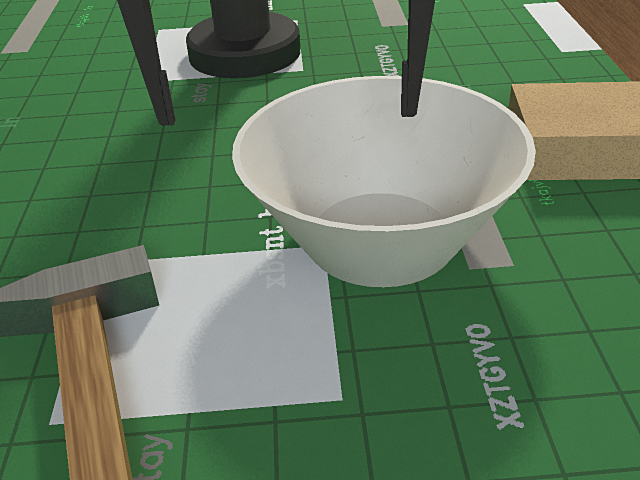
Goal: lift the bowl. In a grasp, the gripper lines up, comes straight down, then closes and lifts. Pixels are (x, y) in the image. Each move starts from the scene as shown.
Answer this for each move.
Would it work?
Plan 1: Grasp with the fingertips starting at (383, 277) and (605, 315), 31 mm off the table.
No.
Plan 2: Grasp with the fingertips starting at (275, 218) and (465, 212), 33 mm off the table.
No.
